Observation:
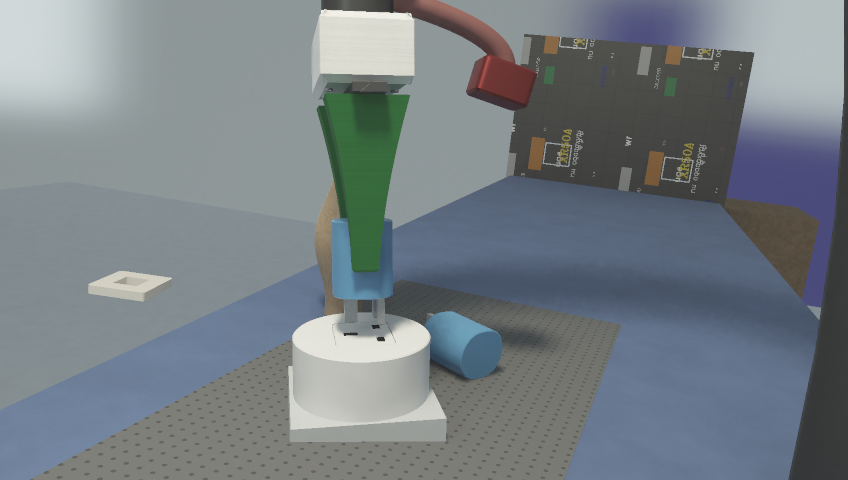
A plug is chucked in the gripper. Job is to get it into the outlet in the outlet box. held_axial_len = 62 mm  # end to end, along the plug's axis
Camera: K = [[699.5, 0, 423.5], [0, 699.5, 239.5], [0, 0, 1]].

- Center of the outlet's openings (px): (362, 333)
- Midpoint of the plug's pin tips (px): (363, 321)
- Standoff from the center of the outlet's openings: 8 mm
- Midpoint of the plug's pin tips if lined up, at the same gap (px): (363, 321)
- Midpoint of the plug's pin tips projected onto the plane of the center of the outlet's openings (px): (362, 332)
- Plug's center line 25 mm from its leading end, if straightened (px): (363, 282)

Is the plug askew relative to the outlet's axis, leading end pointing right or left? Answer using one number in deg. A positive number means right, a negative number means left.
1.1

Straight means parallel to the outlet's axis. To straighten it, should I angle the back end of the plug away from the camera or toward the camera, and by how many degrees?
Toward the camera, 7.6 degrees

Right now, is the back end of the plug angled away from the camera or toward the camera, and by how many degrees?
Away from the camera, 7.6 degrees

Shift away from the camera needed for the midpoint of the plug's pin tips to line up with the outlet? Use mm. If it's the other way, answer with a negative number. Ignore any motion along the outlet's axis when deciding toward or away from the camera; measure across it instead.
-1

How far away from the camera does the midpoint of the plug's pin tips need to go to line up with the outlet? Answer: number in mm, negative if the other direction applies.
-1
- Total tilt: 7.7 degrees
